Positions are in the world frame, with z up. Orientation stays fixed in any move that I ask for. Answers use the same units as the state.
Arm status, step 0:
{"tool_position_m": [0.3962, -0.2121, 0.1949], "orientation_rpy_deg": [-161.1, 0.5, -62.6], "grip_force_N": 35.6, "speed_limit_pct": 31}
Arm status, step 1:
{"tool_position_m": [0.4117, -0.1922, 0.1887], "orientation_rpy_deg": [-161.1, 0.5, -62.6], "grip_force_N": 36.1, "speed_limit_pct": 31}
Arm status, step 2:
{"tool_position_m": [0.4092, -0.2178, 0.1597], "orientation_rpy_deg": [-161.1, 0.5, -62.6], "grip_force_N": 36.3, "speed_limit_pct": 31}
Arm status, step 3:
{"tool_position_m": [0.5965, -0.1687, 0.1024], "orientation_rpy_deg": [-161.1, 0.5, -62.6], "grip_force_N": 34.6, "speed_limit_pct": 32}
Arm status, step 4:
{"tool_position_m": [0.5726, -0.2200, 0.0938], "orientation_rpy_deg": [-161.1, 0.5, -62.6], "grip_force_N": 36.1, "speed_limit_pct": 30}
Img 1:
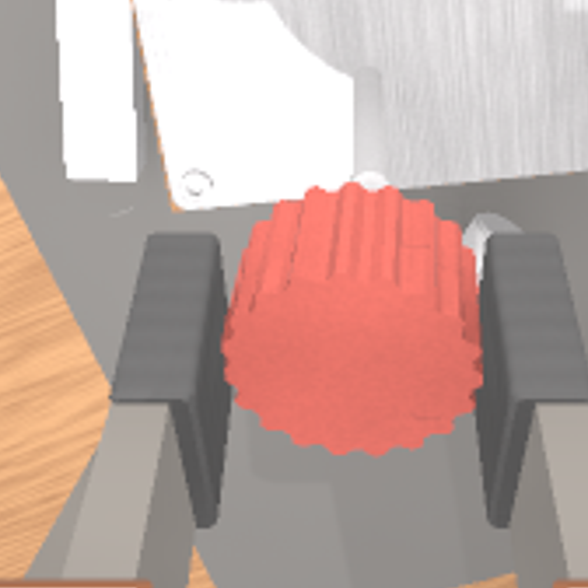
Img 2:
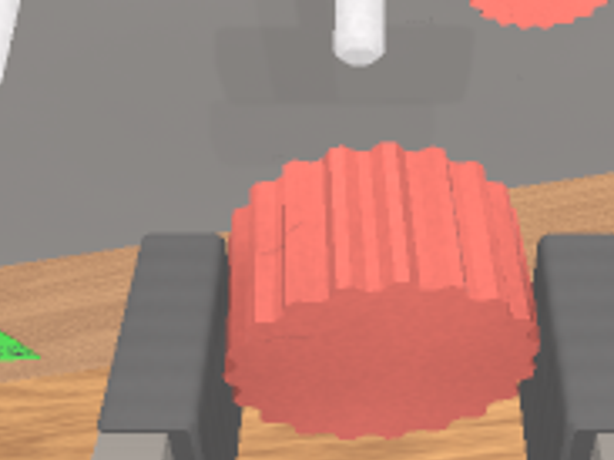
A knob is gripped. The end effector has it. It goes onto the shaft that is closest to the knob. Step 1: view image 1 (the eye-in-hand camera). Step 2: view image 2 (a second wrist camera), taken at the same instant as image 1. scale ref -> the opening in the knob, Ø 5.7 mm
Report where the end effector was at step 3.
[0.5965, -0.1687, 0.1024]

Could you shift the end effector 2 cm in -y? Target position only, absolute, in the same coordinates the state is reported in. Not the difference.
[0.5726, -0.2400, 0.0938]

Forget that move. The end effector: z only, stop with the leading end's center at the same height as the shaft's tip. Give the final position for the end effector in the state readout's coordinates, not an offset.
[0.5726, -0.2200, 0.0736]
